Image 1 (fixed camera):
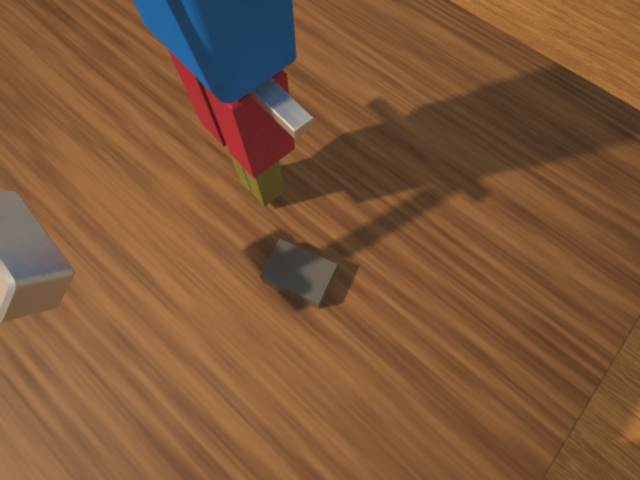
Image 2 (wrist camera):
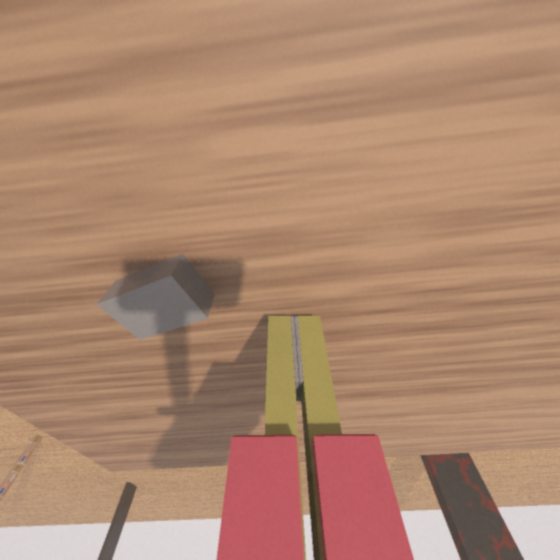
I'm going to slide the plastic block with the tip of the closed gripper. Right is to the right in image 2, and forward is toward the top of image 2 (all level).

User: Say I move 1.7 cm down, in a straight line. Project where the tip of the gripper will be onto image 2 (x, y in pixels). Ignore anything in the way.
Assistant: (292, 306)

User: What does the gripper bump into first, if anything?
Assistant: The table
